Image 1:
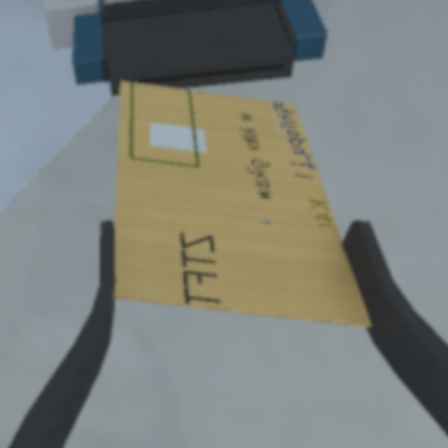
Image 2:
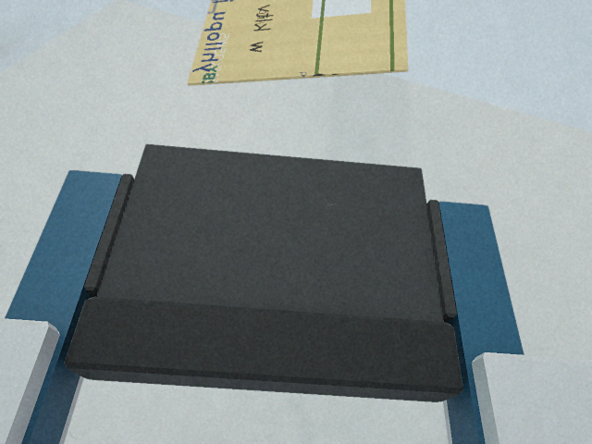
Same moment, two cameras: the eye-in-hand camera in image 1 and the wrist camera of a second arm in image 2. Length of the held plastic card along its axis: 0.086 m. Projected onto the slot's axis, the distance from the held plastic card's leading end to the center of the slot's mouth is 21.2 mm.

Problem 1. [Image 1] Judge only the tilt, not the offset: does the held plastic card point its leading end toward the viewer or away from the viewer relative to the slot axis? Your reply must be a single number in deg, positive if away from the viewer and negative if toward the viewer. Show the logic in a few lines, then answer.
Leading end at (208, 93)
50 mm back along its center line: (224, 199)
If it were straight, that would be at (231, 211)
The difference has a component of 12.6 px toward the viewer
At about 2.77 px/mm, that's 12.6 / 2.77 = 4.5 mm
Its rear end leans asin(4.5 / 50) = 5° that way, so its leading end points away from the viewer
Final answer: 5
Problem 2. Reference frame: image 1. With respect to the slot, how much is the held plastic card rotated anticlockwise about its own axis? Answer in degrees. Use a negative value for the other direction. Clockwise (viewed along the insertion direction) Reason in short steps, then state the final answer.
Across its leading end, its midline runs from (125, 82) to (289, 104)
Matched to the slot, that would run from (124, 100) to (294, 86)
So it's rolled about 14° clockwise
Final answer: -14
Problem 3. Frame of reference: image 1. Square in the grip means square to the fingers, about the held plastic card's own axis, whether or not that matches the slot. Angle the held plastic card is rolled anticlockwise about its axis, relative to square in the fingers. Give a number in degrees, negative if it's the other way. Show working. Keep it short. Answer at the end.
Across its leading end, its midline runs from (125, 82) to (289, 104)
Square in the fingers, that would run from (124, 91) to (292, 95)
So it's rolled about 7° clockwise
Final answer: -7
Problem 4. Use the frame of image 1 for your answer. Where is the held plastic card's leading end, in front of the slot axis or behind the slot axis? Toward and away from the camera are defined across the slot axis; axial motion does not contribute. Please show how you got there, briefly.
Image 1: leading end at (208, 93), slot at (200, 76)
Image 2: leading end at (291, 78), slot at (284, 168)
Let g be the gap along the axis, d the offset away from image 1's camera, and s the offset to the right in image 1
s ≈ 1.3 mm
In image 1 it looks 5.5 mm out along the axis: 0.57 g + 0.82 d = 5.5
In image 2 it looks 21.5 mm out along the axis: 0.78 g - 0.62 d + 0.11 s = 21.5
Solving: g = 21.1 mm, d = -7.9 mm
Final answer: In front
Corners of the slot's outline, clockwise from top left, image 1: (120, 82), (282, 64), (281, 70), (120, 87)
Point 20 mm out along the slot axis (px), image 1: (207, 112)
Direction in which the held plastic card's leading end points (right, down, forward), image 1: [0.05, -0.71, 0.70]
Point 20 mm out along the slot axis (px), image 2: (289, 106)
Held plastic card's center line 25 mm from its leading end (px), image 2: (301, 10)
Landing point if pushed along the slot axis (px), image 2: (286, 144)
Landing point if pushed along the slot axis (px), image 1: (200, 55)
